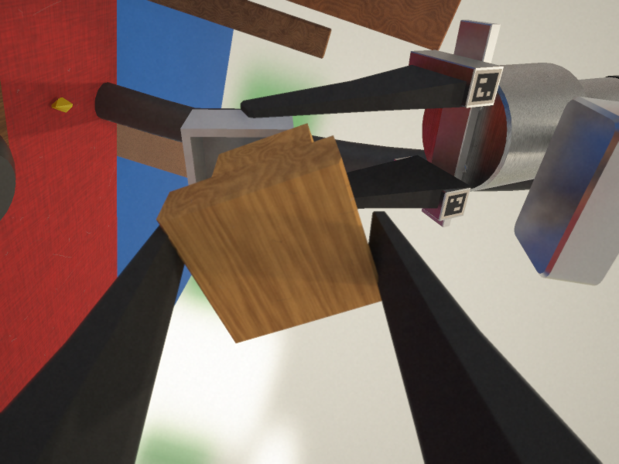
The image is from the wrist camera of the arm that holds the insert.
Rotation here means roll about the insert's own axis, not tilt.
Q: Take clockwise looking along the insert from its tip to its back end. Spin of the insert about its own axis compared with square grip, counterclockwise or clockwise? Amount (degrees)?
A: 20° clockwise
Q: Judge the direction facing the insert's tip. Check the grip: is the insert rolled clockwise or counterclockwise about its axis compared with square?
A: Clockwise
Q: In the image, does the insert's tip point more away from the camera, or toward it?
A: Away
